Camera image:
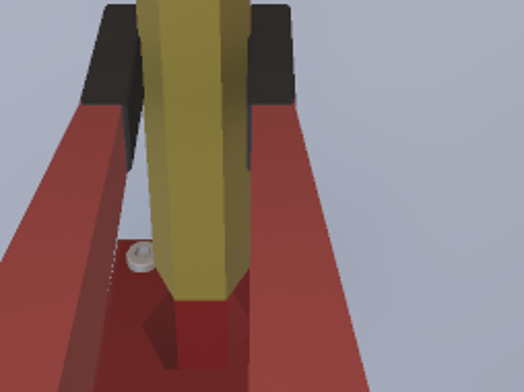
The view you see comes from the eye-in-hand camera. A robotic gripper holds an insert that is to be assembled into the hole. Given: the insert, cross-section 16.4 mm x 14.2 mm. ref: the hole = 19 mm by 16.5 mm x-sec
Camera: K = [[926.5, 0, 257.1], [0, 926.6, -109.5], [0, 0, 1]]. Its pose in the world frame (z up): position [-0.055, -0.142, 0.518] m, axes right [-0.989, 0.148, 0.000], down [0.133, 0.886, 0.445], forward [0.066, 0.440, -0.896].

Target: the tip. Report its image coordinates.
[202, 264]

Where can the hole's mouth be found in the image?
[197, 325]

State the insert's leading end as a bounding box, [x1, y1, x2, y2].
[156, 231, 248, 300]

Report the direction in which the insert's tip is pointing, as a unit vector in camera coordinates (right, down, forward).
[0.00, 0.90, 0.44]

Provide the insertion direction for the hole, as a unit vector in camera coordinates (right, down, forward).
[0.00, 0.90, 0.44]

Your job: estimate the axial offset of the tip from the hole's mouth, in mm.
10.5 mm

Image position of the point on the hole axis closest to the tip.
[195, 281]

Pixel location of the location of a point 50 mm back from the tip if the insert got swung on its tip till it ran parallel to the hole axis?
[193, 15]

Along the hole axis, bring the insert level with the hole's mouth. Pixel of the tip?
[204, 308]

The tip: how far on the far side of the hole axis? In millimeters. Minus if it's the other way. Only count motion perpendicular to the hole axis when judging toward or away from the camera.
+3.3

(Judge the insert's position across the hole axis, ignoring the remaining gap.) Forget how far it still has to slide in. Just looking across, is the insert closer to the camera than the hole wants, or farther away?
farther away

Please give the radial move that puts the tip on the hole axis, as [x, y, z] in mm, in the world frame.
[1.0, -0.1, 3.4]

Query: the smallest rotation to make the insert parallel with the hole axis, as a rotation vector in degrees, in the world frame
[0, 0, 0]
